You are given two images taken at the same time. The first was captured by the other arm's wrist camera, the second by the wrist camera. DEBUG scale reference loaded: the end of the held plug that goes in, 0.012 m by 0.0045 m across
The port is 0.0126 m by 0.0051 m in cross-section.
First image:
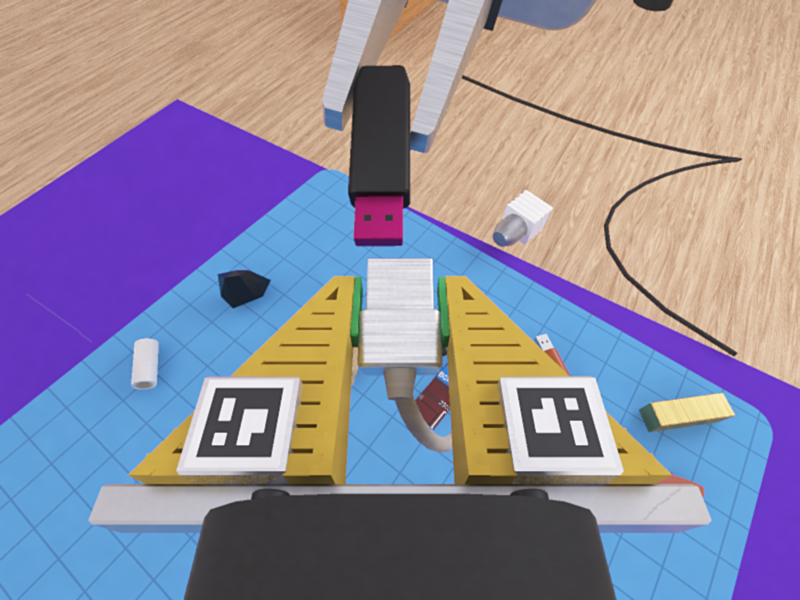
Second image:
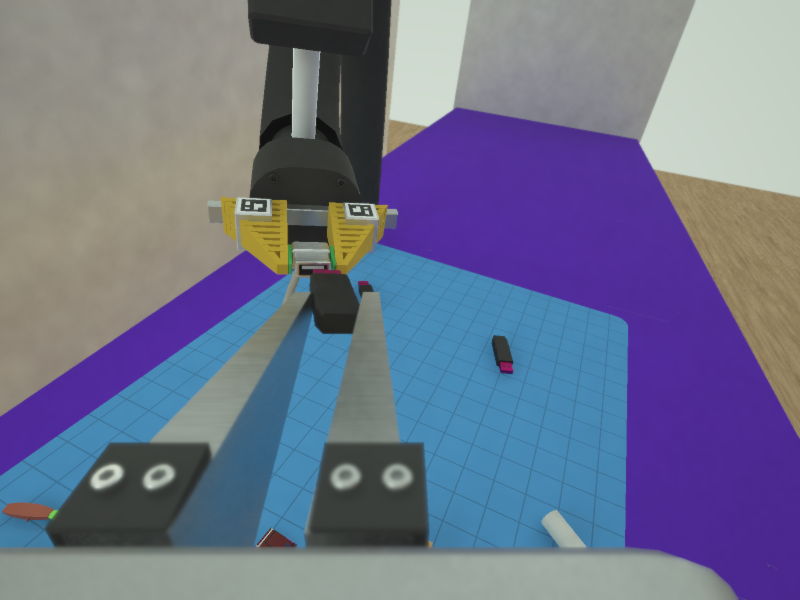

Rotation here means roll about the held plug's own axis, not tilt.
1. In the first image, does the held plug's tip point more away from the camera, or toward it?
Toward
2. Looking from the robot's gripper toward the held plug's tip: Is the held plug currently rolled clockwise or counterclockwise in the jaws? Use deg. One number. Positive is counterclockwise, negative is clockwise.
-7
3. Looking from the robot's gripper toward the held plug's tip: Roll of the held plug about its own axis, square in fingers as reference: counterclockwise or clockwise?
Clockwise
